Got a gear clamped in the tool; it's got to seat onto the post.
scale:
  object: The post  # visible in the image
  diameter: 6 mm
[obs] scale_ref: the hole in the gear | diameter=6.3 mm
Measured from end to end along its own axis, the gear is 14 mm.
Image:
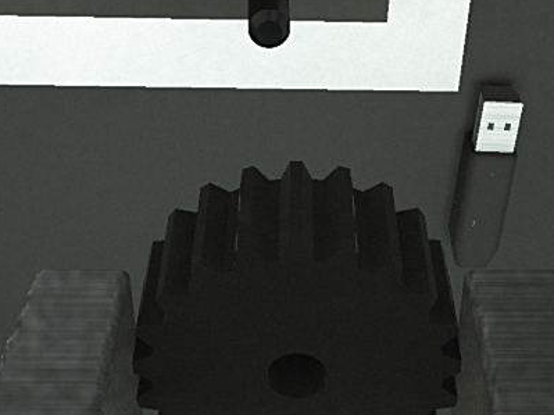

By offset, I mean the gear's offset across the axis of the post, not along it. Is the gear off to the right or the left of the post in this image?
The right
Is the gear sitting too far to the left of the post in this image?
No
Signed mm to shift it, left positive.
2.1 mm
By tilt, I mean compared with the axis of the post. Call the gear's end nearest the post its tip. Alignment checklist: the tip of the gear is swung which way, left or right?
right
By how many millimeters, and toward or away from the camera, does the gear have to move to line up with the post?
10.4 mm toward the camera.
